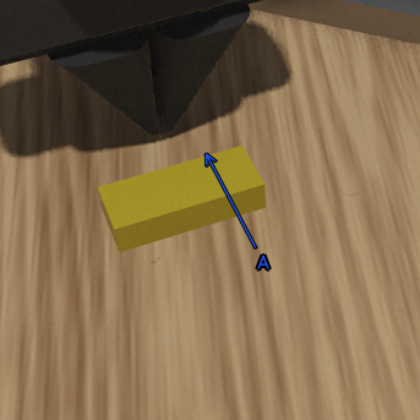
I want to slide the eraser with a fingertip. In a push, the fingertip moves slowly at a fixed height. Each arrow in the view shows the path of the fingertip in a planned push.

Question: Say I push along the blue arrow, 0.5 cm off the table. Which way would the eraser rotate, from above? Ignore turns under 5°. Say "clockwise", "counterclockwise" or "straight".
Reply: counterclockwise
